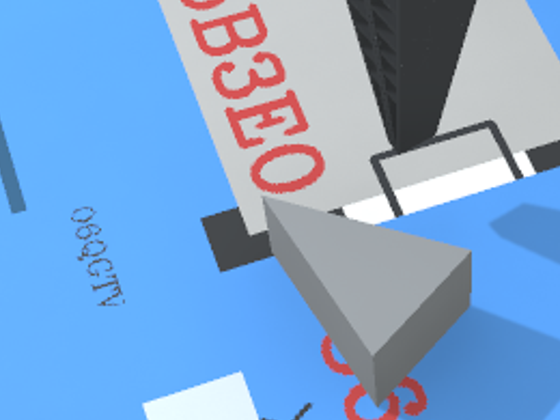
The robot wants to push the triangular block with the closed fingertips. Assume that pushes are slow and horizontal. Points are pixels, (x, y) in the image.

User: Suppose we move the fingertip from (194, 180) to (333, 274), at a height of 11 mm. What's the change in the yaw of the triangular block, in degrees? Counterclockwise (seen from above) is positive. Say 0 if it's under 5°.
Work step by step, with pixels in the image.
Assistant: In the image, it goes mostly right.
The center of mass is at (370, 293). Projected to the push's height, it's at (370, 298).
The push's line passes through the center of mass.
Pushing right, through the center of mass, slides it with almost no turn.
Answer: 0
